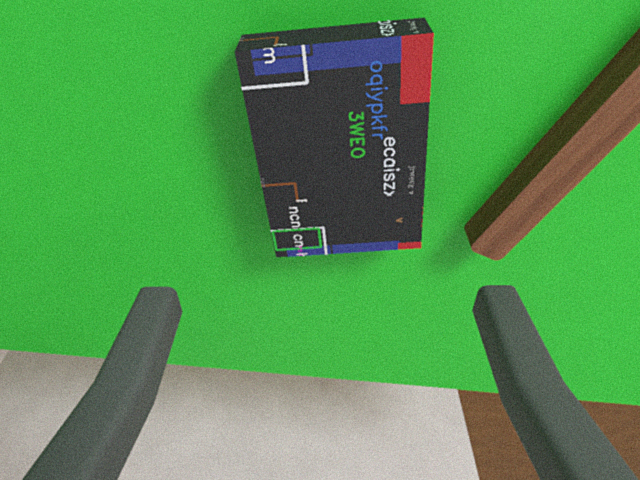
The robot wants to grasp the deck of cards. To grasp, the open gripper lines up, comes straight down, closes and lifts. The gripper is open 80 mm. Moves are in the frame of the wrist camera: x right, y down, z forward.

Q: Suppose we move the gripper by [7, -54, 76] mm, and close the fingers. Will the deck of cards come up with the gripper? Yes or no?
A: Yes

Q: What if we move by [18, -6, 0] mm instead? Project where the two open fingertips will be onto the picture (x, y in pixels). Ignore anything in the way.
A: [244, 280] and [540, 279]

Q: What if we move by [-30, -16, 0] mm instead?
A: [68, 242] and [362, 240]

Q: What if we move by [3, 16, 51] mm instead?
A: [227, 327] and [438, 326]

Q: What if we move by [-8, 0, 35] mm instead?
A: [187, 288] and [419, 287]

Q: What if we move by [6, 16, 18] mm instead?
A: [217, 347] and [475, 346]

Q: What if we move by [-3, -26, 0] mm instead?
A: [167, 205] and [462, 203]
